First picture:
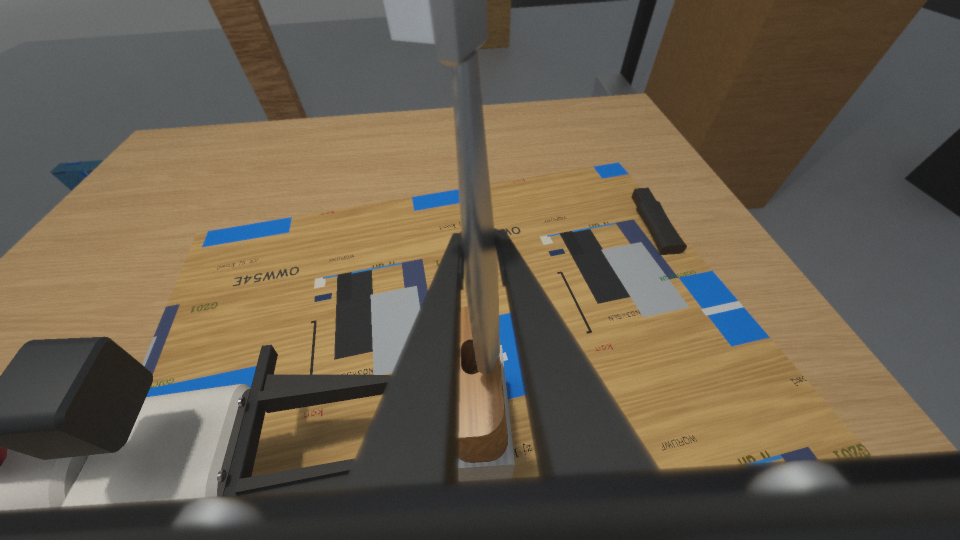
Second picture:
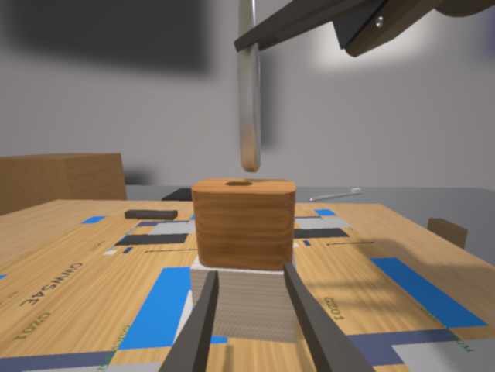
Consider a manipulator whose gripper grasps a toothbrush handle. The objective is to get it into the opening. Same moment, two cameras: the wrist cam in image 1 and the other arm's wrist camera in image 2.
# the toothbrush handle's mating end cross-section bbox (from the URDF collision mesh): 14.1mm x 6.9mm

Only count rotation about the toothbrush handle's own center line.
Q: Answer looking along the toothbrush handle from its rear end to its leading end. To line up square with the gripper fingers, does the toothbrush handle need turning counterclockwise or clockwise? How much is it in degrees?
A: 29° counterclockwise
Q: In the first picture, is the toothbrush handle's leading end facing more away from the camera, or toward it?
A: Away
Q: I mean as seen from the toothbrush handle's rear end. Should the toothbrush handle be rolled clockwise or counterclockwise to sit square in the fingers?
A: Counterclockwise
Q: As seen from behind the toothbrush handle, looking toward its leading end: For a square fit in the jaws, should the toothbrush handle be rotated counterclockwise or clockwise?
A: Counterclockwise
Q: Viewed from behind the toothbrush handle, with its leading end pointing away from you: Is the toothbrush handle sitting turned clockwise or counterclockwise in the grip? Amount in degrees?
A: 29° clockwise
